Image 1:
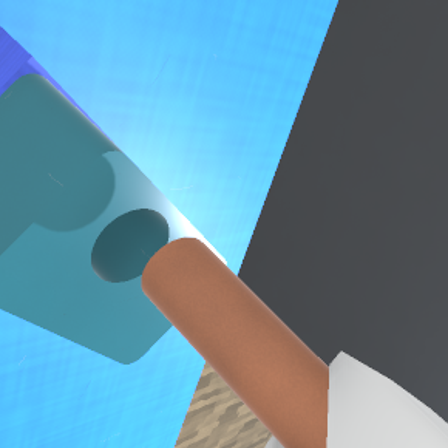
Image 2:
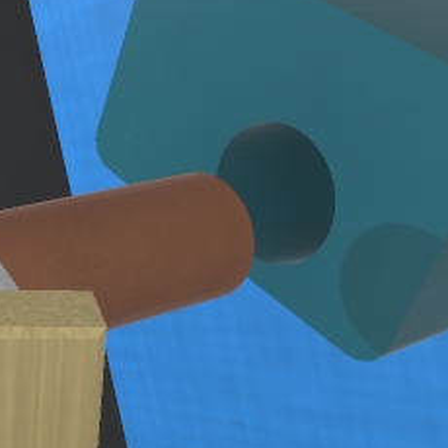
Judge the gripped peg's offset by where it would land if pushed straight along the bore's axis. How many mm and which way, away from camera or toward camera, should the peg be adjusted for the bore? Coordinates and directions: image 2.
2.7 mm toward the camera.
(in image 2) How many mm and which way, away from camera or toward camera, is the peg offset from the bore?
2.7 mm away from the camera.
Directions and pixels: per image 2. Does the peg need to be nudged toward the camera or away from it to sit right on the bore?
Toward it
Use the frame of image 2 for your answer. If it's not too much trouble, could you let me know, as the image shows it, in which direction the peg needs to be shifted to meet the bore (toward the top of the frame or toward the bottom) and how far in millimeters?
Toward the top of the frame, 4.9 mm
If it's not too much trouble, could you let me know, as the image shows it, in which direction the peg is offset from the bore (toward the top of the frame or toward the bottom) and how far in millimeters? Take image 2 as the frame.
Toward the bottom of the frame, 4.9 mm
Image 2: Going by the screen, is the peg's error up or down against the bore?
The error is down on the screen.
